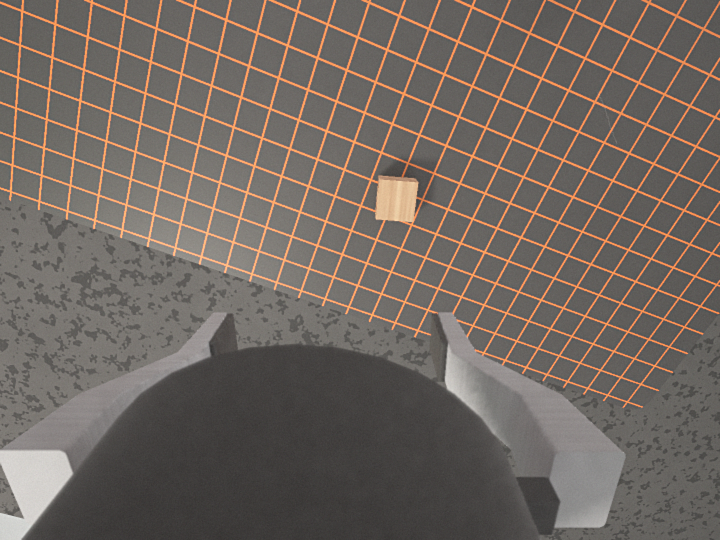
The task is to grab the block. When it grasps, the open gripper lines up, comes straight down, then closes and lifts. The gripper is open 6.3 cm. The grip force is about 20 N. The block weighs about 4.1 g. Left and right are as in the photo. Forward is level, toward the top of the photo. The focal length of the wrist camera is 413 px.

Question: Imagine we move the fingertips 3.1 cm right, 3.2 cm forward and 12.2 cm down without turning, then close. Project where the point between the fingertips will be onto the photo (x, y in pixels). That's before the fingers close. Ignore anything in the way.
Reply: [400, 174]

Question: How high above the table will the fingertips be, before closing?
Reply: 0.6 cm

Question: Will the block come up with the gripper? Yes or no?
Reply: Yes
